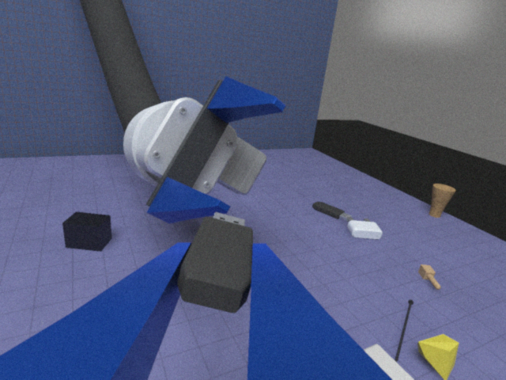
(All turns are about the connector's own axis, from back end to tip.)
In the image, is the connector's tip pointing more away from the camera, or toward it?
Away
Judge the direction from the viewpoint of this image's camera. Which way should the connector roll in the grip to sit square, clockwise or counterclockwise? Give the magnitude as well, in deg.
15.0° counterclockwise
